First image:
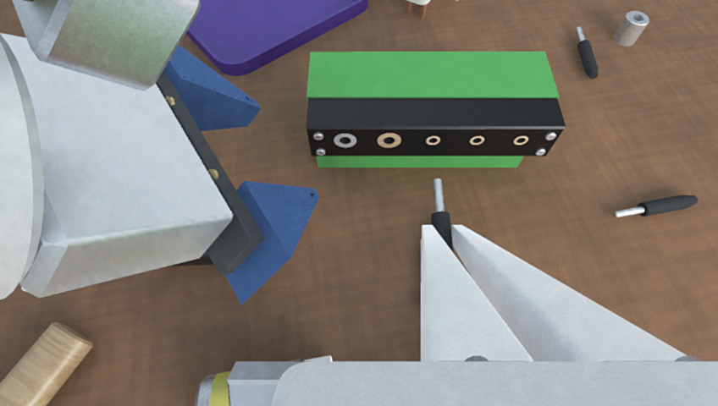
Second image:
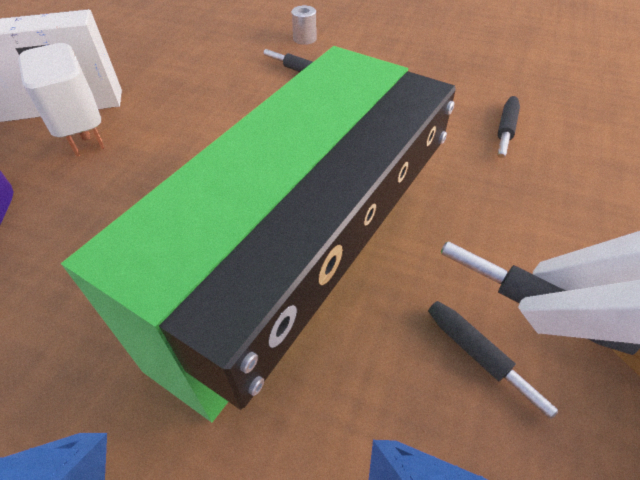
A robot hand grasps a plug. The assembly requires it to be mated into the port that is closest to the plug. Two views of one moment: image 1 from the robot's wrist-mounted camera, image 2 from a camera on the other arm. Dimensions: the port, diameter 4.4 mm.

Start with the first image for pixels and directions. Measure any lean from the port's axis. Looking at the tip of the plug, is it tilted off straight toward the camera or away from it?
Toward
